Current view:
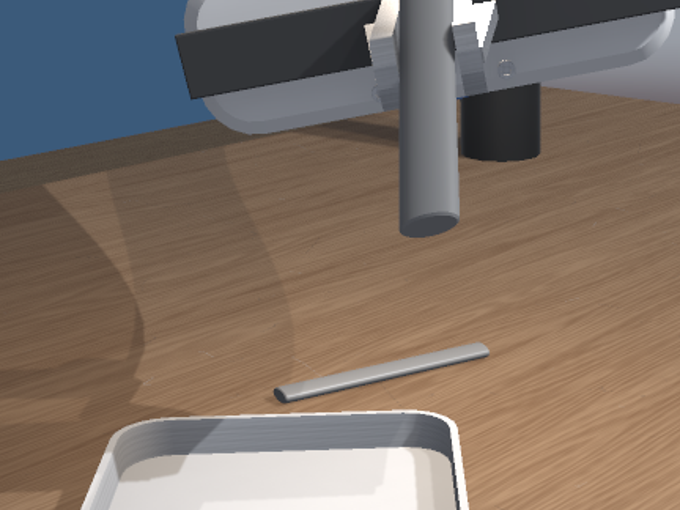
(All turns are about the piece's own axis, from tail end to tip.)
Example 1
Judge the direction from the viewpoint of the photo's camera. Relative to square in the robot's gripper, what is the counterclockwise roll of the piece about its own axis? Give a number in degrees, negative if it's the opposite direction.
12

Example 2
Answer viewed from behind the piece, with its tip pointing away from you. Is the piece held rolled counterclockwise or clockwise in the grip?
clockwise

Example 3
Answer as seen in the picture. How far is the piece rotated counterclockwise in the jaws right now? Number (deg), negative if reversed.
12
